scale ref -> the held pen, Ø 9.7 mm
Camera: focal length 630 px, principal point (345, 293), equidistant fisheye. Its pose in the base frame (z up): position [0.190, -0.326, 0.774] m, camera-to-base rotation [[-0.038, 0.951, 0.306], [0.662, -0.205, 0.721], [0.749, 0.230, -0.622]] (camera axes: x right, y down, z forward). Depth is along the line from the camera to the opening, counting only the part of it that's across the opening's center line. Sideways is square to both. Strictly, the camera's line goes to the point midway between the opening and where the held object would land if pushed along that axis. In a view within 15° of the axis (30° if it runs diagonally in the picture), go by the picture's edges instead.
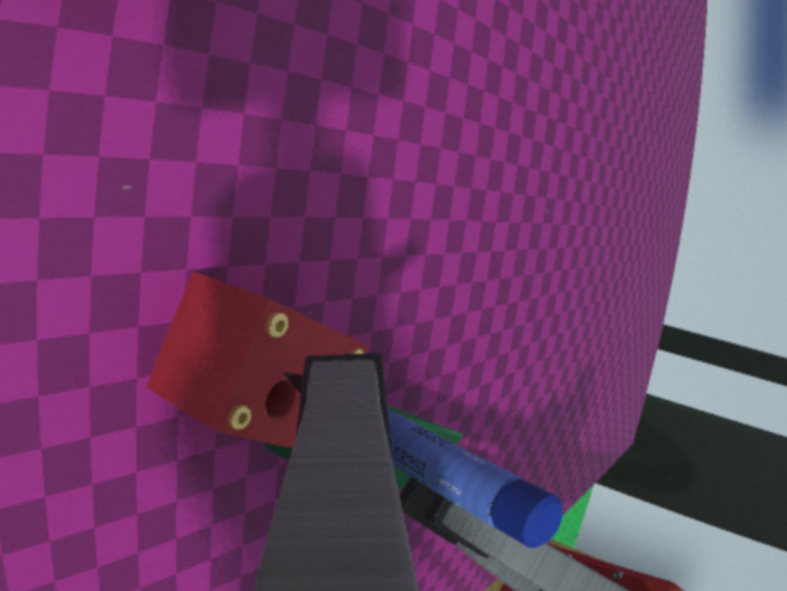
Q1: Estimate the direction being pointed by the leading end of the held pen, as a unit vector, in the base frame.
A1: [0.11, 0.28, -0.95]

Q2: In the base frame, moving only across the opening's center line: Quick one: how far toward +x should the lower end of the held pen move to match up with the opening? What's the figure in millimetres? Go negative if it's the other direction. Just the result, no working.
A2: 9.2

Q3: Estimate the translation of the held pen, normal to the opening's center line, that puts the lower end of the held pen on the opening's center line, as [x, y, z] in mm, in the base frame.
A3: [9.2, 0.5, 0.0]

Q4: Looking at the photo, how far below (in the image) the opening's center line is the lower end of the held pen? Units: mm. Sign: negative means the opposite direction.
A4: -7.2

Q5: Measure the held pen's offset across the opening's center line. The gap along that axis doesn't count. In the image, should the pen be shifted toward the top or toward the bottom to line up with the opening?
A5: Toward the bottom

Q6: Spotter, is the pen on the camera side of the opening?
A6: Yes

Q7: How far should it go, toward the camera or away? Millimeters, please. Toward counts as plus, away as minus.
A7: -5.8 mm

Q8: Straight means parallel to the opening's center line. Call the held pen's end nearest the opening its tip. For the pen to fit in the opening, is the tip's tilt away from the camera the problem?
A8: Yes

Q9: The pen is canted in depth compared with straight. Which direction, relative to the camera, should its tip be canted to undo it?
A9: Toward the camera

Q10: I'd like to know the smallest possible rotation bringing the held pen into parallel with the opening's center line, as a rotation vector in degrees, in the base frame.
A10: [-16, 7, 0]
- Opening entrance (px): (282, 400)
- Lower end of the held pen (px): (284, 372)
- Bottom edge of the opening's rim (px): (274, 419)
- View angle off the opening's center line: 50°
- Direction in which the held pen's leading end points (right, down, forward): [-0.53, -0.17, 0.83]
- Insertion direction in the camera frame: [-0.75, -0.23, 0.62]
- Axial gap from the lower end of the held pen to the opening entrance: 1.3 mm
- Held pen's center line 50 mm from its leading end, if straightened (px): (436, 439)
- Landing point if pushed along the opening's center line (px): (281, 371)
